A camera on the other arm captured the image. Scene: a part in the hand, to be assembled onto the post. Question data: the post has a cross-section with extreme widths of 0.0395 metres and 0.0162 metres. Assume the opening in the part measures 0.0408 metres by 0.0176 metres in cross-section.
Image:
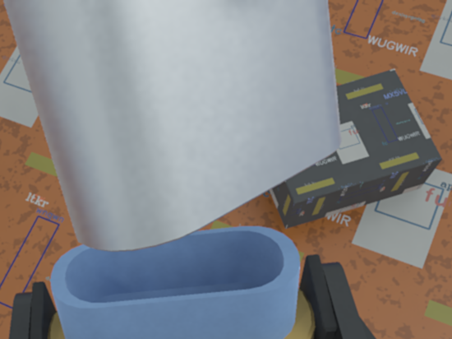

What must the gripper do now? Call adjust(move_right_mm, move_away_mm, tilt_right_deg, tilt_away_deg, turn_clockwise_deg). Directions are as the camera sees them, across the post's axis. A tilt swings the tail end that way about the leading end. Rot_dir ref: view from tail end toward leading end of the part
adjust(-6.8, 1.8, 8, -17, 41)

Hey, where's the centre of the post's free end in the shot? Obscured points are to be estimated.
(172, 265)

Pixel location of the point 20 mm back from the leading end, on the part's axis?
(183, 34)

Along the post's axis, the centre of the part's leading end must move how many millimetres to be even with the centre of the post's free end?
15.6 mm

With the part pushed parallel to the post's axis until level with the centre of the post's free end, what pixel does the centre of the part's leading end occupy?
(216, 269)
